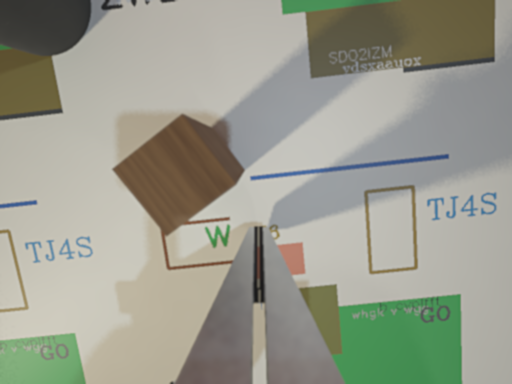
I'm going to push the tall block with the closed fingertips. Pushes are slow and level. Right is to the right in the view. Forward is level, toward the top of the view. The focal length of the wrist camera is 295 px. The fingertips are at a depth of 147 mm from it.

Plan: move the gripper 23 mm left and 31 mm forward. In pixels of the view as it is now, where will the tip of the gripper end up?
(211, 174)

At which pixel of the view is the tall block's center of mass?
(195, 169)

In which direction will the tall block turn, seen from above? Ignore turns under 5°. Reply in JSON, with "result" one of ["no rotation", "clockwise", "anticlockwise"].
{"result": "no rotation"}

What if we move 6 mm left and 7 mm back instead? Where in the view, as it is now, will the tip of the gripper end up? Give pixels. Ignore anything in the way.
(247, 249)

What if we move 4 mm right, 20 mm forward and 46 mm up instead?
(271, 217)
